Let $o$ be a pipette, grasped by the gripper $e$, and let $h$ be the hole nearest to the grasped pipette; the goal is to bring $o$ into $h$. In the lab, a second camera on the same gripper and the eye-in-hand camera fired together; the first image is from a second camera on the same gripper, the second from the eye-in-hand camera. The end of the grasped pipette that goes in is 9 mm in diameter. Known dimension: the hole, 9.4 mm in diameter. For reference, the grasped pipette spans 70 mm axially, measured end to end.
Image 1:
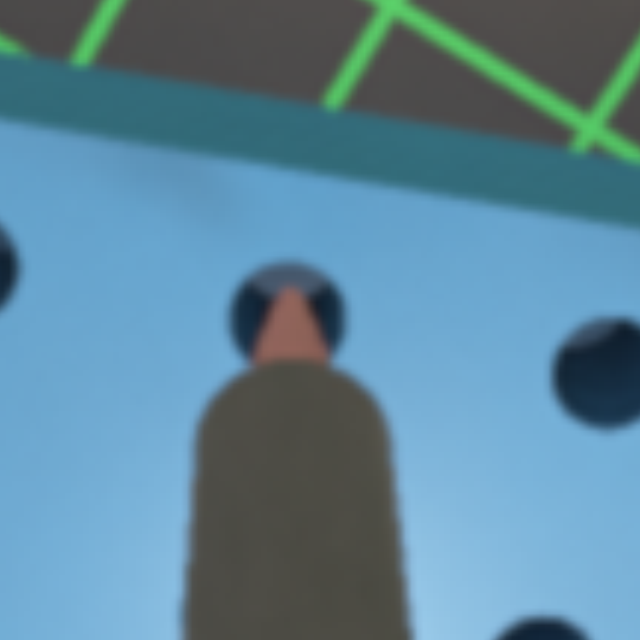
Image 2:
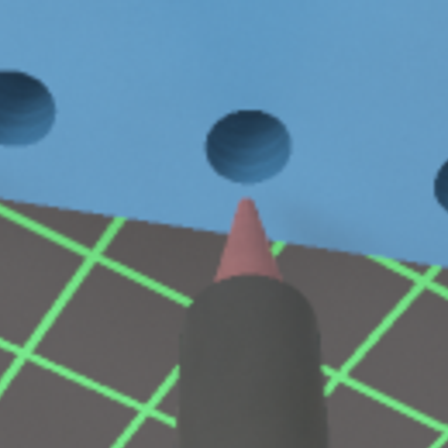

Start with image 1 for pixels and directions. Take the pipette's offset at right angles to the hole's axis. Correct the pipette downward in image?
Yes
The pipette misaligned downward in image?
No
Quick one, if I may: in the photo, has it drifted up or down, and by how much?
Up, 3.3 mm
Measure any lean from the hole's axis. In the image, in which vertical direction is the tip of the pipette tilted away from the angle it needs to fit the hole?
Up
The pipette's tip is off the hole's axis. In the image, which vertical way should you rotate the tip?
Down
